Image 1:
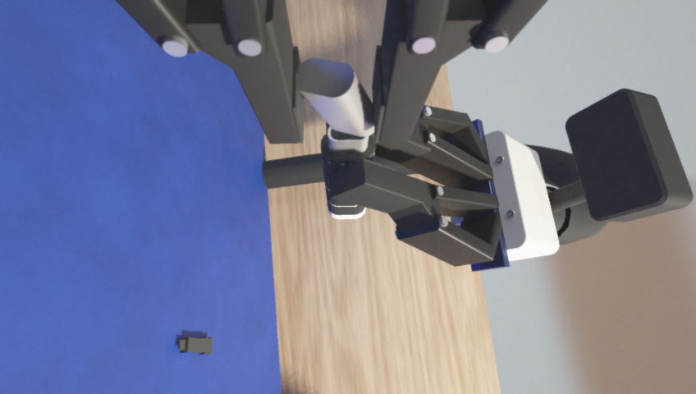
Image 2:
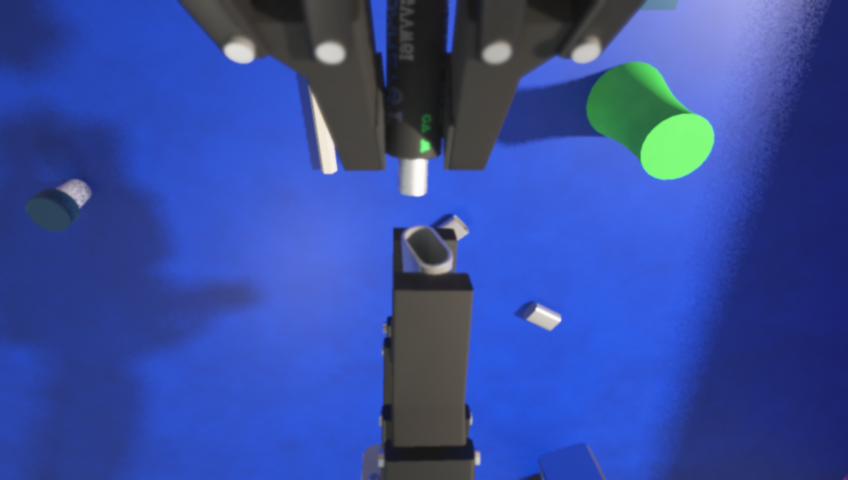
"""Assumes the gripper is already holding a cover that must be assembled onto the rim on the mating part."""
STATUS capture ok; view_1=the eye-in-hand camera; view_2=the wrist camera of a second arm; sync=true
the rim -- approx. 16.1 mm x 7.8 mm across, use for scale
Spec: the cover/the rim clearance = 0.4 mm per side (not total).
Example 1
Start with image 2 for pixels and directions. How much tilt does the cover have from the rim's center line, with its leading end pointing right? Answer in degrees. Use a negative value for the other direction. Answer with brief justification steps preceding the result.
Leading end at [426, 244]
10 mm back along its center line: [426, 268]
If it were straight, that would be at [425, 275]
The difference has a component of 1.4 px right
At about 3.3 px/mm, that's 1.4 / 3.3 = 0.4 mm
Its rear end leans asin(0.4 / 10) = 2° that way, so its leading end points left
Answer: -2
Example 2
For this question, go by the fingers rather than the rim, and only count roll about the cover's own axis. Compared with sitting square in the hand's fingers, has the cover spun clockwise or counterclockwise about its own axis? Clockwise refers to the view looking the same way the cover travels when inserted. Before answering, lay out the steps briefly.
Across its leading end, its midline runs from [409, 251] to [442, 239]
Square in the fingers, that would run from [407, 245] to [444, 244]
So it's rolled about 24° clockwise
Answer: Clockwise
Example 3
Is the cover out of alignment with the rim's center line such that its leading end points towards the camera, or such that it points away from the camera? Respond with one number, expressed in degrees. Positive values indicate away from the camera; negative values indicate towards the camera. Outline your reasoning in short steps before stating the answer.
Leading end at [426, 244]
10 mm back along its center line: [426, 268]
If it were straight, that would be at [425, 275]
The difference has a component of 5.1 px away from the camera
At about 1.49 px/mm, that's 5.1 / 1.49 = 3.4 mm
Its rear end leans asin(3.4 / 10) = 20° that way, so its leading end points towards the camera
Answer: -20
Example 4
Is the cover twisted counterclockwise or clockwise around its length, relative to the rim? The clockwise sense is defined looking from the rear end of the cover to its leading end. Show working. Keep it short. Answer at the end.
Across its leading end, its midline runs from [409, 251] to [442, 239]
Matched to the rim, that would run from [407, 245] to [444, 244]
So it's rolled about 24° clockwise
Answer: Clockwise
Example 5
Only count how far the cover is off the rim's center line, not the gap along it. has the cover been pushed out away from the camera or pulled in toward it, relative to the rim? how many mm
pulled in toward the camera, 1.2 mm
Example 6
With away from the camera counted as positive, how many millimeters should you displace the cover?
1.2 mm
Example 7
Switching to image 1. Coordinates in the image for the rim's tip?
[348, 132]
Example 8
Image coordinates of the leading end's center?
[353, 119]
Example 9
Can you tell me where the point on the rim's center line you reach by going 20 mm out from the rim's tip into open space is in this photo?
[349, 103]
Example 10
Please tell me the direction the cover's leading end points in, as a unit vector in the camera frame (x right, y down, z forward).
[0.33, 0.25, 0.91]
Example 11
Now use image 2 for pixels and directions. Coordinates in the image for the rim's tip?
[411, 186]
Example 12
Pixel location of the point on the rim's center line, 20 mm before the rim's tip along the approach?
[409, 251]
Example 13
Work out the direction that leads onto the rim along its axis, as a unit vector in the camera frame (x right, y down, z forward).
[0.04, -0.92, -0.39]
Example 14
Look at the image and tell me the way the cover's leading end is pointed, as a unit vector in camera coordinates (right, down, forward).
[-0.01, -0.73, -0.68]
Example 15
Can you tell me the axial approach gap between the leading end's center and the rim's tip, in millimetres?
17.0 mm
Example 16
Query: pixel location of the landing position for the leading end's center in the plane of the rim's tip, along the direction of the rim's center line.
[428, 188]
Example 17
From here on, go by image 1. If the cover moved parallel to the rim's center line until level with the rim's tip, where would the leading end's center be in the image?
[352, 142]
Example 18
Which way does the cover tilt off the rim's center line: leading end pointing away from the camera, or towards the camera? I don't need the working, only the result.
Away
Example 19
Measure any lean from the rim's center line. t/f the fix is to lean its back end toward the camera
false
